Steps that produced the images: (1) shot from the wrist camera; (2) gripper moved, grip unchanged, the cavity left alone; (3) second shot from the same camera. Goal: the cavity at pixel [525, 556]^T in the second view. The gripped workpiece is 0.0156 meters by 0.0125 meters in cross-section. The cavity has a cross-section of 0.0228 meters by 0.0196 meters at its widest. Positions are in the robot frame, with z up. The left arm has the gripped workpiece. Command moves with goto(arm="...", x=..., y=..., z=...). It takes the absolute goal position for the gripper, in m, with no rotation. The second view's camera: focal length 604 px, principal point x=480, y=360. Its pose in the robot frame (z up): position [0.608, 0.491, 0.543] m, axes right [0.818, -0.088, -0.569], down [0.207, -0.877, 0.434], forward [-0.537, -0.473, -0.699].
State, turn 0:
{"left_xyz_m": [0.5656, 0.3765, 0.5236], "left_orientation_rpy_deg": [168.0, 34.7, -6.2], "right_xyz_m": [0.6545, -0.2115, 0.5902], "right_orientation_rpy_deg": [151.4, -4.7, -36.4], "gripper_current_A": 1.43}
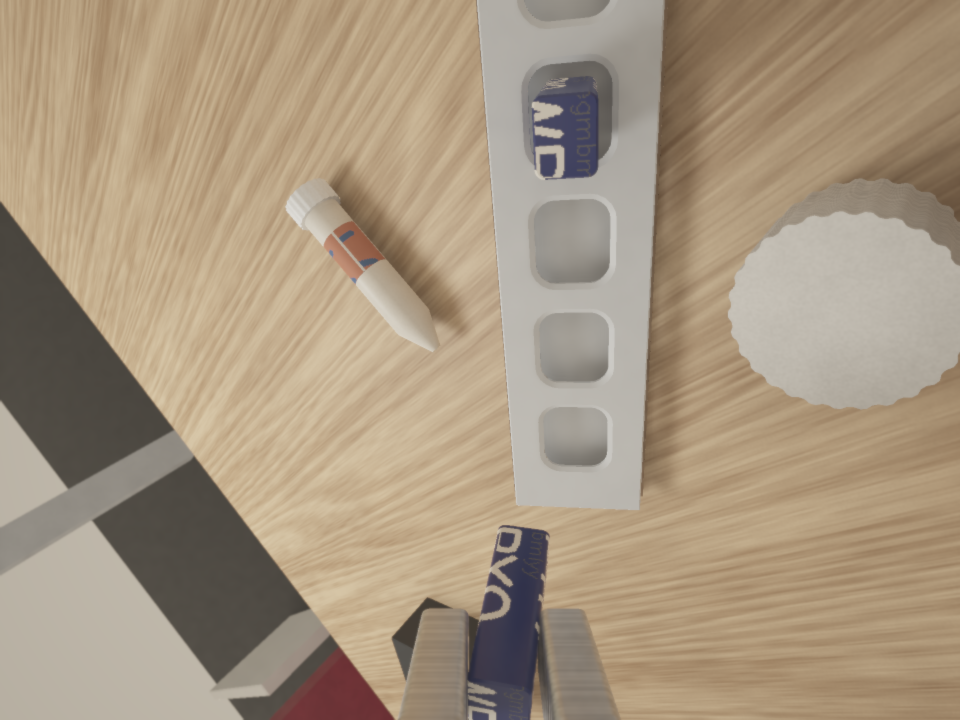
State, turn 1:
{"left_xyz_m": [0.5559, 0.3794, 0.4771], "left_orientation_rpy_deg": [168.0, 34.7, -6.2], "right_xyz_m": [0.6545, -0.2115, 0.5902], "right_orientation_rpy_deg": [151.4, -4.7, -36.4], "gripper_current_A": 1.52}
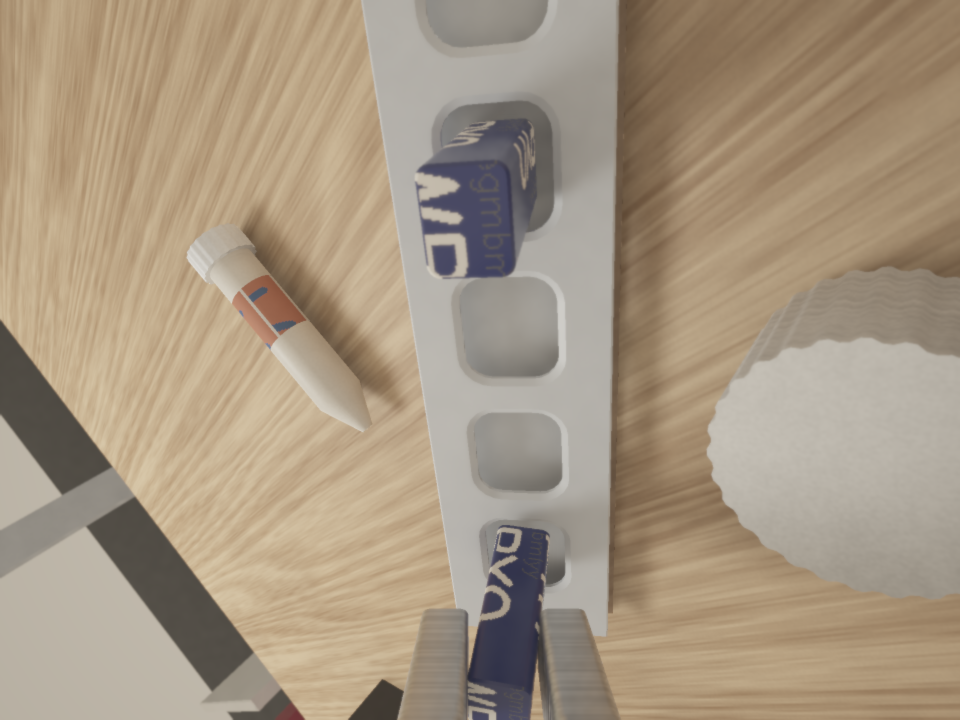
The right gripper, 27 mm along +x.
goto(arm="right", x=0.6815, y=-0.2115, z=0.5902)
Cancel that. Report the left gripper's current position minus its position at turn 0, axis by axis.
[-0.0097, 0.0029, -0.0465]
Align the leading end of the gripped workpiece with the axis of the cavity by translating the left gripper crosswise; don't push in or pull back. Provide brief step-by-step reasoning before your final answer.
Now at [0.5559, 0.3794, 0.4771]
Move by [0.0001, -0.0046, -0.0001]
x: 0.5559 + 0.0001 = 0.5560
y: 0.3794 - 0.0046 = 0.3748
z: 0.4771 - 0.0001 = 0.4770
Answer: goto(arm="left", x=0.5560, y=0.3748, z=0.4770)
